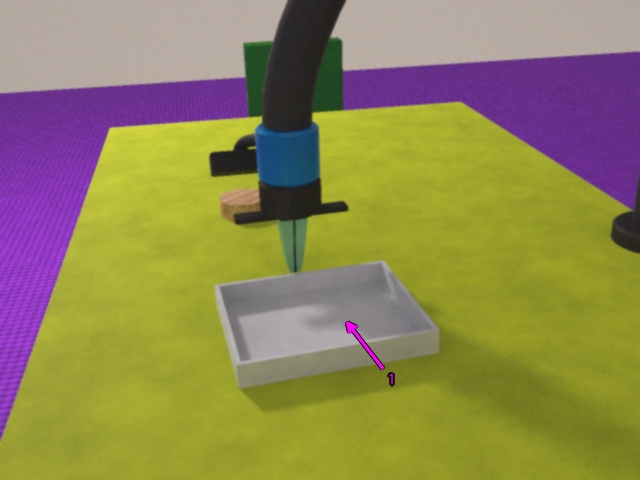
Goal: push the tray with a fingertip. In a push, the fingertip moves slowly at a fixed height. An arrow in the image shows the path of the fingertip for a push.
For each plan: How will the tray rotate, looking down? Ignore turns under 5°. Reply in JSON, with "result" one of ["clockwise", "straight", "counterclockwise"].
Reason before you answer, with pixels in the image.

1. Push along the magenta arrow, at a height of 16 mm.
Center of mass: (319, 321)
Path: (382, 367) to (347, 323)
Looking along the push, its line passes 17 mm right of the center of mass.
Pushing on the right turns it counterclockwise.
Answer: {"result": "counterclockwise"}
